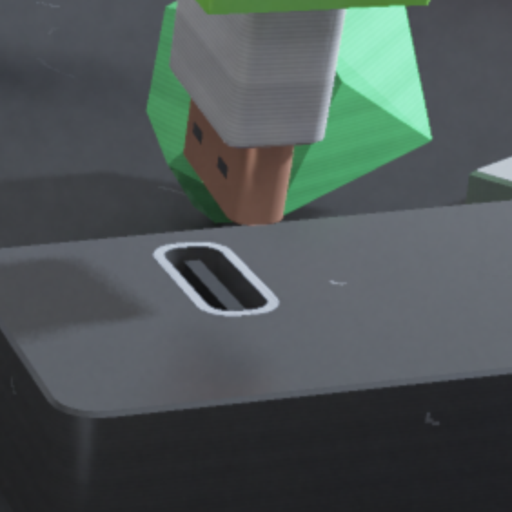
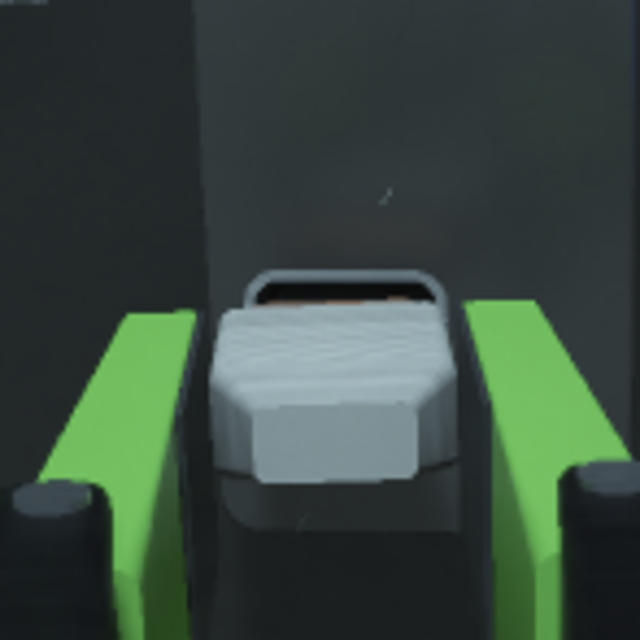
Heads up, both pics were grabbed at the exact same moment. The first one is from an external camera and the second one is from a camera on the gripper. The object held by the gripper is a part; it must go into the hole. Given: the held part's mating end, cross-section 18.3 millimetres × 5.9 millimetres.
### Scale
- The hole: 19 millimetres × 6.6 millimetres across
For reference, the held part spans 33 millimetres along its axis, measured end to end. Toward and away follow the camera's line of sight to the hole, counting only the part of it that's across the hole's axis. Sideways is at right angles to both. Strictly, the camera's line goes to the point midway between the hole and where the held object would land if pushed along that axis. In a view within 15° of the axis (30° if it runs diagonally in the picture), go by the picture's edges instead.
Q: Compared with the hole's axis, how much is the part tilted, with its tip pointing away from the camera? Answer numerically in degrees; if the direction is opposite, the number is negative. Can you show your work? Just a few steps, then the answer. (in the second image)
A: If it were straight, the part would be seen about 20° from end-on
It's seen about 16° from end-on
Its back end leans 20 - 16 = 4° closer to the camera, so its tip points farther from the camera
Answer: 4

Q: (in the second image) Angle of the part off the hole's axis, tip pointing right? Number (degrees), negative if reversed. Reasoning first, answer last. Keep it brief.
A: Tip at (332, 329)
30 mm back along its center line: (334, 430)
If it were straight, that would be at (286, 441)
The difference has a component of 40.4 px right
At about 12.05 px/mm, that's 40.4 / 12.05 = 3.4 mm
Its back end leans asin(3.4 / 30) = 7° that way, so its tip points left
Answer: -7

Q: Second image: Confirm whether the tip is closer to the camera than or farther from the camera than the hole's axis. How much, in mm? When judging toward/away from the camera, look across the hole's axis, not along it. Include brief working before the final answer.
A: The second image: tip at (332, 329), hole at (345, 310)
The first image: tip at (231, 185), hole at (214, 277)
Let g be the gap along the axis, d the offset away from the second image's camera, and s the offset to the right in the second image
s ≈ -0.5 mm
In the second image it looks 2.2 mm out along the axis: 0.32 g + 0.95 d = 2.2
In the first image it looks 9.7 mm out along the axis: 0.93 g + 0.01 d - 0.37 s = 9.7
Solving: g = 10.2 mm, d = -1.1 mm
Answer: 1.1 mm closer

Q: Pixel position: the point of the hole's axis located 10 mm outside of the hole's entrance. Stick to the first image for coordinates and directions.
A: (220, 188)

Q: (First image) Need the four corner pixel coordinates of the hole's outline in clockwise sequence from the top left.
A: (157, 249), (214, 244), (275, 307), (214, 314)

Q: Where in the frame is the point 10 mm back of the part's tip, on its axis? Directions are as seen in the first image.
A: (244, 97)

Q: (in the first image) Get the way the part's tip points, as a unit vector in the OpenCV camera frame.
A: [-0.04, 0.79, 0.61]

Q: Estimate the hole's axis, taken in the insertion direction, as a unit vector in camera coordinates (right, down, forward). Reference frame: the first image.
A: [0.02, 0.86, 0.51]

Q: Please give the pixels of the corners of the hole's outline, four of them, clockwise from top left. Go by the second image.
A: (253, 280), (435, 280), (437, 341), (256, 340)

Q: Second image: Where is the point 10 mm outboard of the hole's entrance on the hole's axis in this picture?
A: (333, 341)

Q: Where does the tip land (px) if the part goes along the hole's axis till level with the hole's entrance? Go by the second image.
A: (344, 299)

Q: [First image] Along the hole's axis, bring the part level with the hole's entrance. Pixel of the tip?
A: (225, 276)
